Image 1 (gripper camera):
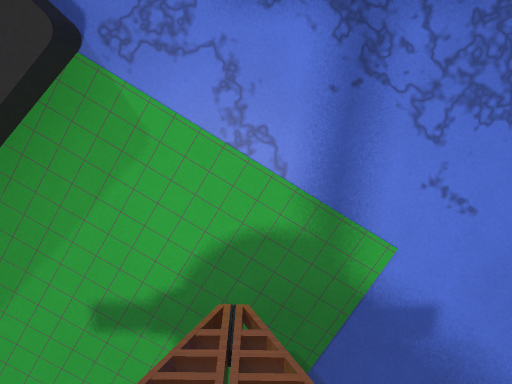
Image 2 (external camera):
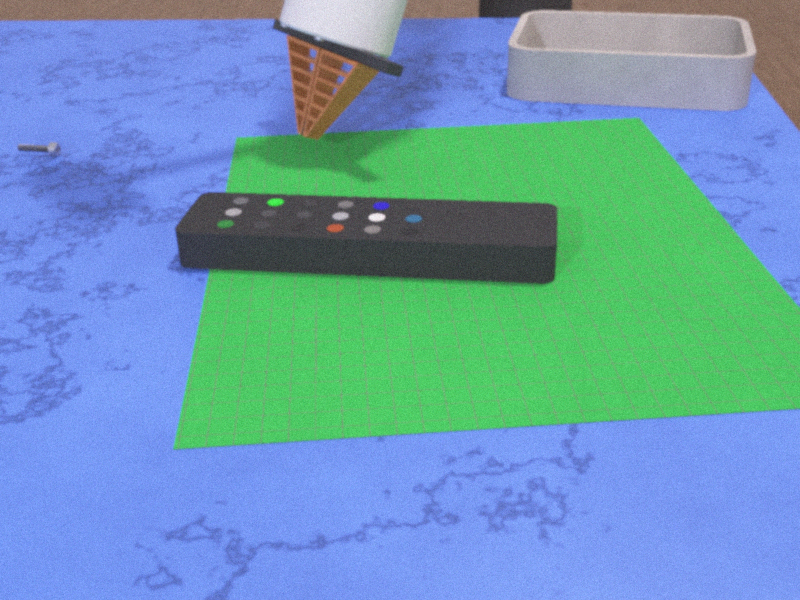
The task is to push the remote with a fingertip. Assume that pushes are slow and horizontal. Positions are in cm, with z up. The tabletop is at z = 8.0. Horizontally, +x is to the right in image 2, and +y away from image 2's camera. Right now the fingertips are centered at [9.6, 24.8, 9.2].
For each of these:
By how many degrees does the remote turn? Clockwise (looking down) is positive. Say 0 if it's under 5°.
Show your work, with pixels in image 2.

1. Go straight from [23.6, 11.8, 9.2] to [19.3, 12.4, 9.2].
Center of mass: [368, 235]
Path: [615, 237] to [510, 233]
The line of the push goes through the center of mass.
That leaves almost no lever to turn it.
Answer: 0
